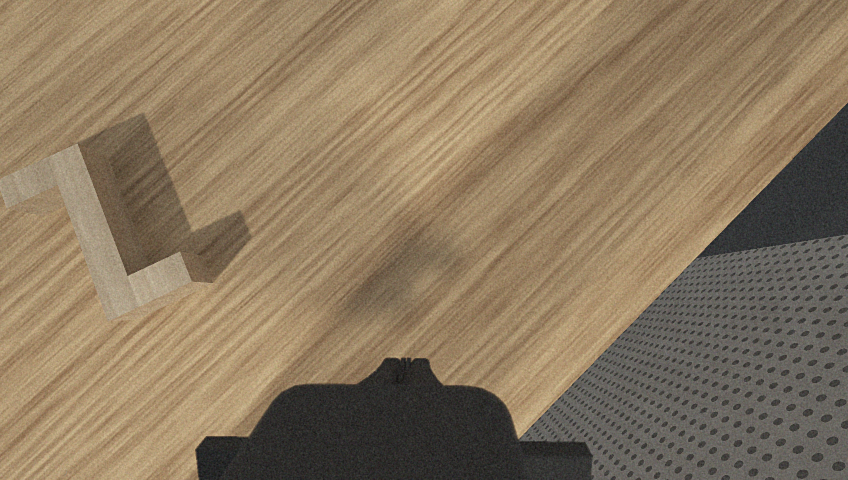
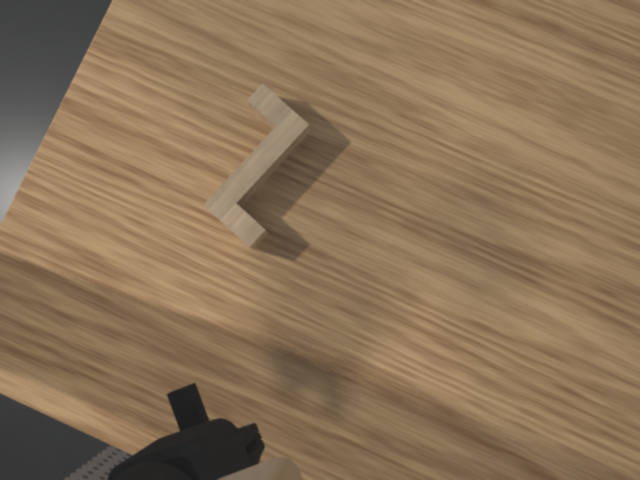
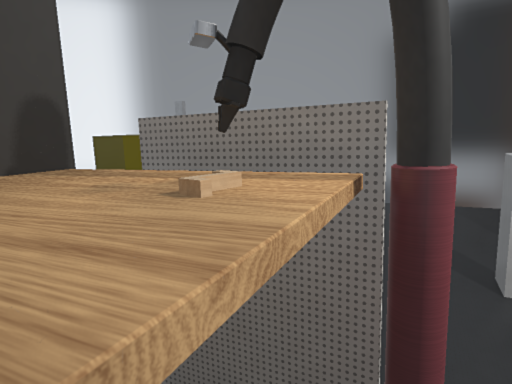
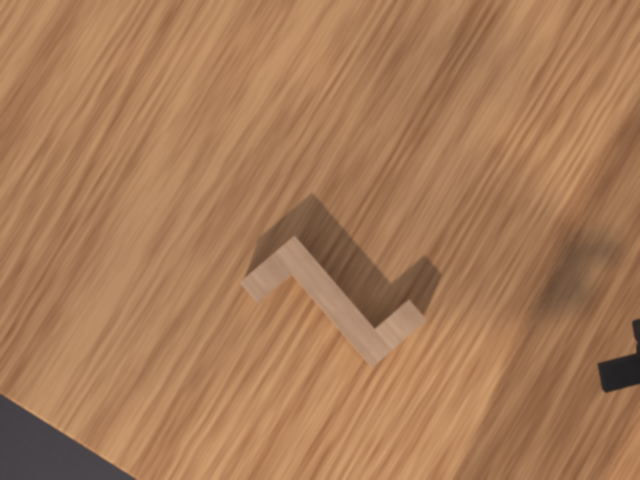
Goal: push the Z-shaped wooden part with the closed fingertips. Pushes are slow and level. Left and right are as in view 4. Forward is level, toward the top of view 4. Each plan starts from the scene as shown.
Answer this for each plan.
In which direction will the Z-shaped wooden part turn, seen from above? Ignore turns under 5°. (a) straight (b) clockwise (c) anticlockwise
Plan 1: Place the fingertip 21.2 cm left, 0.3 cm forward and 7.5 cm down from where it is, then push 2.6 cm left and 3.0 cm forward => b
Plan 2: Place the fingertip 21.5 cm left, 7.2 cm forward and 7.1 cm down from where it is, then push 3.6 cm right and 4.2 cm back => b
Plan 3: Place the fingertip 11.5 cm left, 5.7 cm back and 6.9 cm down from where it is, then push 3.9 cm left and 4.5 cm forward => a
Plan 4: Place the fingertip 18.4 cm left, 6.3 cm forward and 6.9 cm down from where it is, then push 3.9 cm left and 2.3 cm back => c
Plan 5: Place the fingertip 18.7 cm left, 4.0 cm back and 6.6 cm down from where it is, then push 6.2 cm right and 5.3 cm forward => c
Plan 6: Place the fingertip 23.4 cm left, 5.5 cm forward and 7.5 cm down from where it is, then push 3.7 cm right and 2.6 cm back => a
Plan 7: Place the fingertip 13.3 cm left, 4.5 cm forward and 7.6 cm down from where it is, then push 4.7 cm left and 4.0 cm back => b
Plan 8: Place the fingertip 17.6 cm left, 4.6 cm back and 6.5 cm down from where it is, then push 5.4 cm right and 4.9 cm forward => c
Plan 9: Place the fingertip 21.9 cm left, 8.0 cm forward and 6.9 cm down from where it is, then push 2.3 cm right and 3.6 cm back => a
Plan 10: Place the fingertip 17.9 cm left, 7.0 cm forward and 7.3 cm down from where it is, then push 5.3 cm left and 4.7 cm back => c
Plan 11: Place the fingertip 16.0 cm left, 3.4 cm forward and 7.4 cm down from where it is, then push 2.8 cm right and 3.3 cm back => b
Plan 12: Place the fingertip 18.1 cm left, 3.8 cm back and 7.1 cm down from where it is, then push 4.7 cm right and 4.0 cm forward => c
